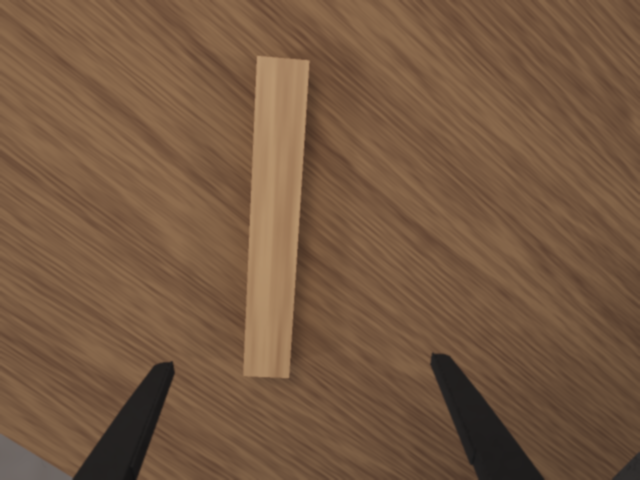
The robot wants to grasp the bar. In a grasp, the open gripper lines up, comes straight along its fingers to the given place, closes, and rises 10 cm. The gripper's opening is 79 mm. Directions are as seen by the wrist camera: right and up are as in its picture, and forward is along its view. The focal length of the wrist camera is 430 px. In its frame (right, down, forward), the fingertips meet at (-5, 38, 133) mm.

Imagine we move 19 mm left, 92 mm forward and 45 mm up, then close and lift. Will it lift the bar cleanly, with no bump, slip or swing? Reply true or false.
true

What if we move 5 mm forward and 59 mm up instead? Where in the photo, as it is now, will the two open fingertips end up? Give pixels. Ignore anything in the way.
(179, 176) and (426, 173)

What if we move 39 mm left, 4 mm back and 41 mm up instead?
(36, 232) and (305, 227)
